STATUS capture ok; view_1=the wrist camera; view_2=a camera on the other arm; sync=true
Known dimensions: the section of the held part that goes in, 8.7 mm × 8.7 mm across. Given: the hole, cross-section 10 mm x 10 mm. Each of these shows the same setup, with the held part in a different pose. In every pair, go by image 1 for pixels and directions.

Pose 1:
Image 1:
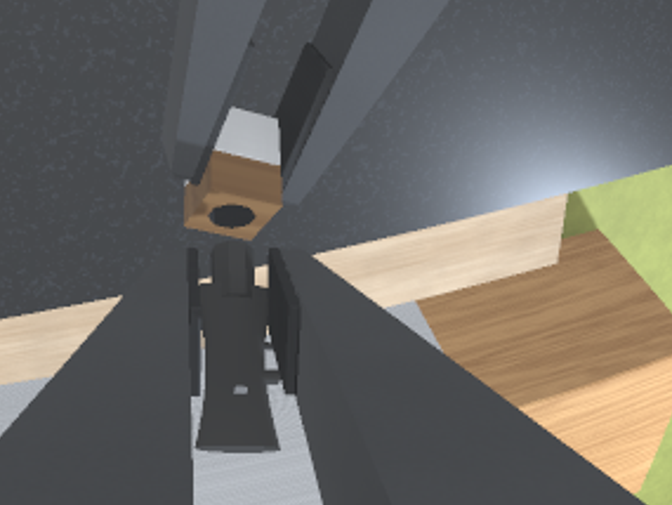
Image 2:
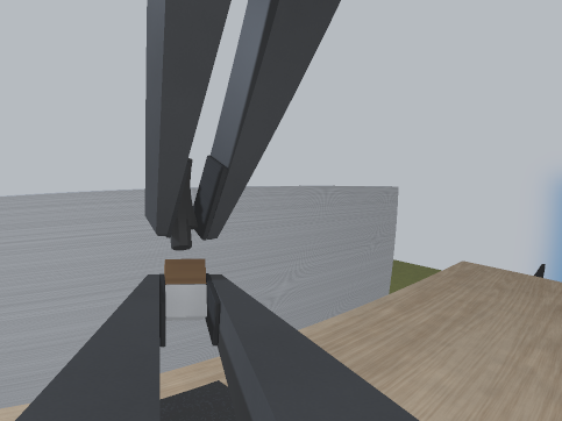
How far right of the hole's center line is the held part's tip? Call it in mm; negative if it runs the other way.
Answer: 0
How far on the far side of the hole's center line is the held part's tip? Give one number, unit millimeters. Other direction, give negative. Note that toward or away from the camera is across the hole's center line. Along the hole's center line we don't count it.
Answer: +2
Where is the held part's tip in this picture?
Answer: (231, 249)
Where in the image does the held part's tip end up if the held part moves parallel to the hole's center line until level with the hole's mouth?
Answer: (231, 220)
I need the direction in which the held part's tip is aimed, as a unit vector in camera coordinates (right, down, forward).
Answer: [0.00, -0.84, 0.55]
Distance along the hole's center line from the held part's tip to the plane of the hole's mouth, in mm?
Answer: 7 mm

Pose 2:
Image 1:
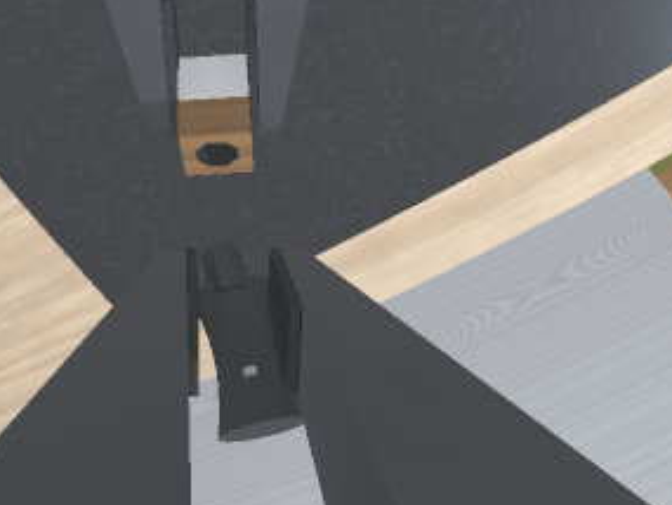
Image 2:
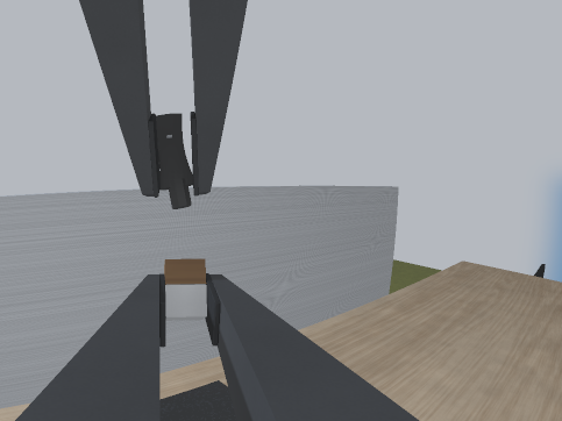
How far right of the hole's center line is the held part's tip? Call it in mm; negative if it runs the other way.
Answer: 0
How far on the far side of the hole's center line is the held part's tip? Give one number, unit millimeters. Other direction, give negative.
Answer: 0
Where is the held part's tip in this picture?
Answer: (220, 255)
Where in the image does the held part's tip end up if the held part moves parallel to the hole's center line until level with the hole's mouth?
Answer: (217, 155)
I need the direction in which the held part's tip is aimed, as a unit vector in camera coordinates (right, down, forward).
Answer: [-0.15, -0.67, 0.73]
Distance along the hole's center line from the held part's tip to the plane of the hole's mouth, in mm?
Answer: 26 mm
